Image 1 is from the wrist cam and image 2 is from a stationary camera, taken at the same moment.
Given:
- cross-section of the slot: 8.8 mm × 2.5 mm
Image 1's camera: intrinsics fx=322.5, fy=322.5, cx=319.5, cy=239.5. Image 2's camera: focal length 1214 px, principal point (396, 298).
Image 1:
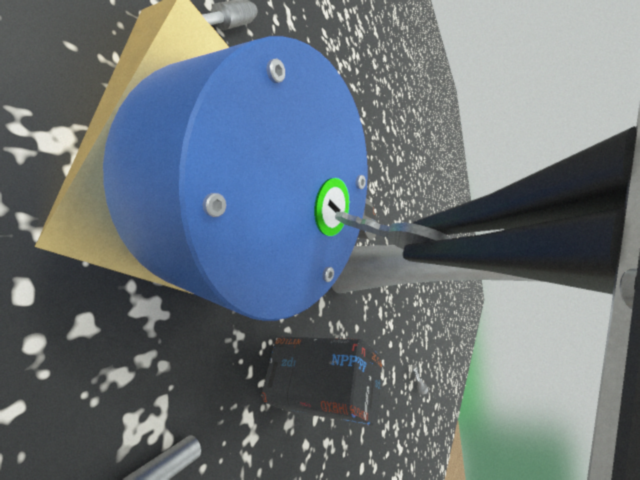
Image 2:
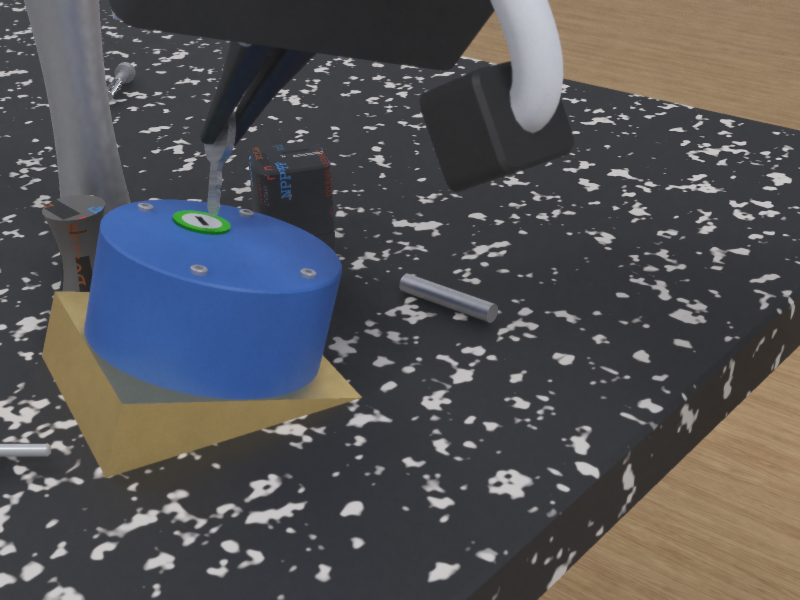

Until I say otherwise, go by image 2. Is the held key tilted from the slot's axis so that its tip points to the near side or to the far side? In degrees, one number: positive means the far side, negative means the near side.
-19
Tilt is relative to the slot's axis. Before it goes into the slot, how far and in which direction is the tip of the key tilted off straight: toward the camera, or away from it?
19° toward the camera
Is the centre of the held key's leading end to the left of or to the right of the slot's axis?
Right
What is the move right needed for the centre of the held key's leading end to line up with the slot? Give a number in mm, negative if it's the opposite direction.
-4
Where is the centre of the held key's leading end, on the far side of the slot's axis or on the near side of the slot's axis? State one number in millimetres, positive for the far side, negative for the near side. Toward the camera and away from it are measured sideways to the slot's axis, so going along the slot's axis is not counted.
0
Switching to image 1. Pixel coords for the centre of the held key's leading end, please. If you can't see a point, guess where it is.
(336, 215)
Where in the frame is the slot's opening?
(334, 207)
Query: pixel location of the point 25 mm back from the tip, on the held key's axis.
(407, 237)
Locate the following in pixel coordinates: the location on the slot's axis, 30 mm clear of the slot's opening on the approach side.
(417, 217)
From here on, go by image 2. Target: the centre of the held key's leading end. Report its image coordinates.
(213, 215)
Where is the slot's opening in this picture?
(201, 220)
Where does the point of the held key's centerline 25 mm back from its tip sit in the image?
(218, 144)
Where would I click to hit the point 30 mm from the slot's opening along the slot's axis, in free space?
(217, 139)
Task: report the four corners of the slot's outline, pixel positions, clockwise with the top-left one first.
(194, 216), (201, 216), (209, 225), (202, 225)
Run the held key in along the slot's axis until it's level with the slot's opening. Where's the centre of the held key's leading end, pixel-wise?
(211, 222)
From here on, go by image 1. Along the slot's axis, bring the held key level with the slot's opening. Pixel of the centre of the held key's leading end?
(329, 214)
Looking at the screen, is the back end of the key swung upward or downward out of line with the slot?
downward
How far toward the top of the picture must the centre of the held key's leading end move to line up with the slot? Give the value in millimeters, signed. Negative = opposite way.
3
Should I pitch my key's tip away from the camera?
Yes.
